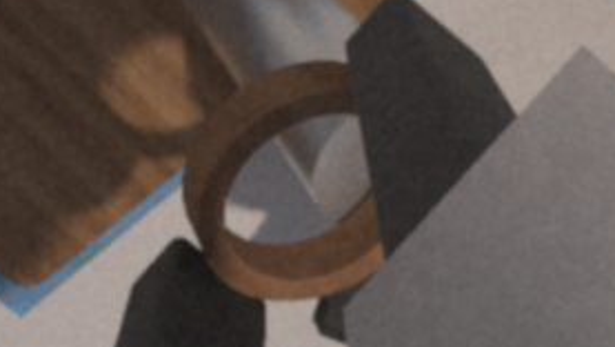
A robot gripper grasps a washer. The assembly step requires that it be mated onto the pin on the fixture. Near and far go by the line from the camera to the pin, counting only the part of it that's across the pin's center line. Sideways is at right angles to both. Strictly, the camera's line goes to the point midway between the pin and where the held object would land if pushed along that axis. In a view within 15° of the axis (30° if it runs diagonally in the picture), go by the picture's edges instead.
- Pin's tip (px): (383,165)
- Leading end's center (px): (299,165)
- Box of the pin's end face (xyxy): [313, 100, 450, 228]
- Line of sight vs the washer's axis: 40°
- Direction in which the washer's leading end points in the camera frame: [-0.35, -0.43, 0.83]
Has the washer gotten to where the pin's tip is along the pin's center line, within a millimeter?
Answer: Yes
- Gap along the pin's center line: 0.6 mm
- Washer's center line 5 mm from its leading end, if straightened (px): (314,189)
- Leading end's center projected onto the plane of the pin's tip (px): (297,162)
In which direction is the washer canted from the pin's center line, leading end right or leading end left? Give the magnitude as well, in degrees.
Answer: Right, 1°
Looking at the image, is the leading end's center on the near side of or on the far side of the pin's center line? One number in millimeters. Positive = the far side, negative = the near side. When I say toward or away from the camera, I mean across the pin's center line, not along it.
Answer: -8.7
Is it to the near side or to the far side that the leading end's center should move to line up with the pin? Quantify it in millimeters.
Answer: Far side, 8.7 mm
